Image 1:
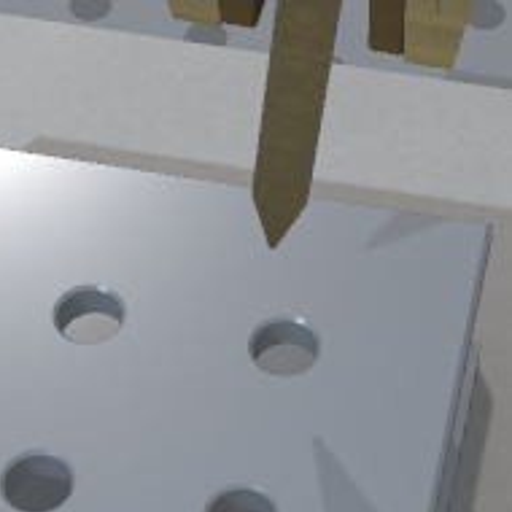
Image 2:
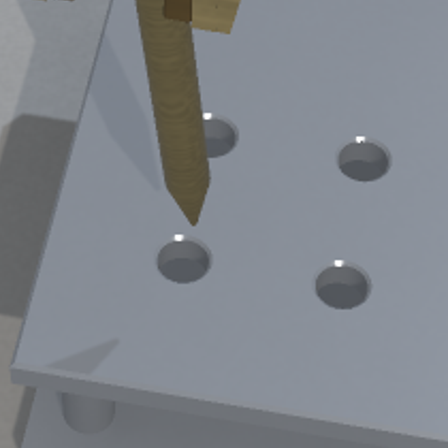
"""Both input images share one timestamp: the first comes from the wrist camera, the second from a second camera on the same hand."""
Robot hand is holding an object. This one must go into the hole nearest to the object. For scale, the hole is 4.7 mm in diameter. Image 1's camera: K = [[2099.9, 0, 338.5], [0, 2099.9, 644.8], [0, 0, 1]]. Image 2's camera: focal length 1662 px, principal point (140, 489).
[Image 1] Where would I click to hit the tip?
(272, 245)
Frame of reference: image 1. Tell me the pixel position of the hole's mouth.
(285, 345)
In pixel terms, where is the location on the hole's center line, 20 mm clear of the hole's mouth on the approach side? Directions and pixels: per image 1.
(277, 159)
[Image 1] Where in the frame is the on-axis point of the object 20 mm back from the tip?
(302, 44)
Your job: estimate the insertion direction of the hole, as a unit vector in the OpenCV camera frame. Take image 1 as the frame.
[0.00, 0.46, 0.89]
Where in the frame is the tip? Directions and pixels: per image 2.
(193, 223)
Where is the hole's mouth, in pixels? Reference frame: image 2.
(183, 259)
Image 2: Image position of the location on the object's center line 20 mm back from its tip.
(169, 54)
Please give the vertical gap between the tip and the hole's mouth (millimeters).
8 mm
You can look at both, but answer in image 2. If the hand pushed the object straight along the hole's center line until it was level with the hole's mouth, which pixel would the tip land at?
(191, 280)
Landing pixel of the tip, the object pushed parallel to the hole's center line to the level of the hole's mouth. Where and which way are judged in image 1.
(275, 319)
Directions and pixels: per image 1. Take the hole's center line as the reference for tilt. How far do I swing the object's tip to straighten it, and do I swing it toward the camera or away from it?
2°, toward the camera
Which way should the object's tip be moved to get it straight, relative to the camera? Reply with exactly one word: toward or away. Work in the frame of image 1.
toward
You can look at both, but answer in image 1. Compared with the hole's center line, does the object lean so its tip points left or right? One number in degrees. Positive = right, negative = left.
-7
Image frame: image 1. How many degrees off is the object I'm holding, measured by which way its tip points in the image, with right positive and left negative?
-7°
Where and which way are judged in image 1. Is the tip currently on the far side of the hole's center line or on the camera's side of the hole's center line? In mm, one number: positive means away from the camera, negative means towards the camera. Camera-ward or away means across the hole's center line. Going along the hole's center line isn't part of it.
2
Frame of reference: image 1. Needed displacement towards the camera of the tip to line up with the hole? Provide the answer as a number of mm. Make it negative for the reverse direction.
2
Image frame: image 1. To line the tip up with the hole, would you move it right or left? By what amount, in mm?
Right, 1 mm
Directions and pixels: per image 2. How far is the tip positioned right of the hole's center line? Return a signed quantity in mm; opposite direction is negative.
1
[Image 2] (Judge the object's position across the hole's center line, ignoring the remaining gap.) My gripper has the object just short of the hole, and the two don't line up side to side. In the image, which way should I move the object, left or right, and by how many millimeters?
Left, 1 mm
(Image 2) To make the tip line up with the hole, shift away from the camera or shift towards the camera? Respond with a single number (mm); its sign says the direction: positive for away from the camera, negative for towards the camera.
2
